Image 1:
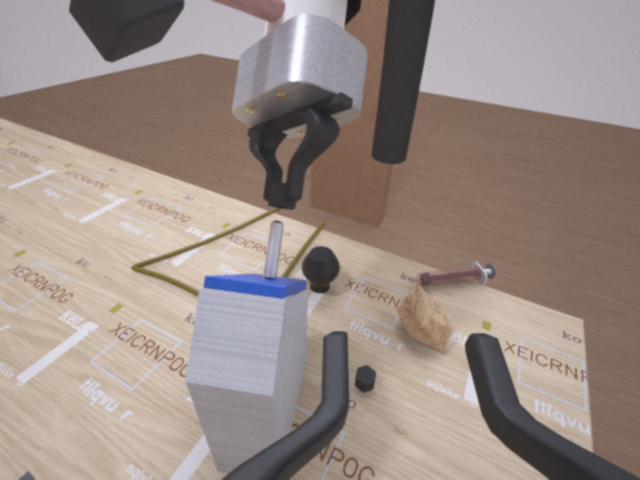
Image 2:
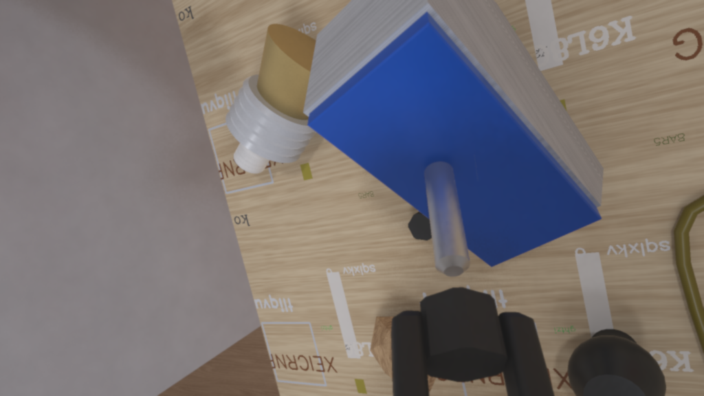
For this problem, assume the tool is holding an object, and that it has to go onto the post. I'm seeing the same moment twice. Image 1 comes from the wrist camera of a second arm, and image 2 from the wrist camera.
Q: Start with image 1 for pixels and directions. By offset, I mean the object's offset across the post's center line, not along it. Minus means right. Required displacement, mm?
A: 1.2 mm
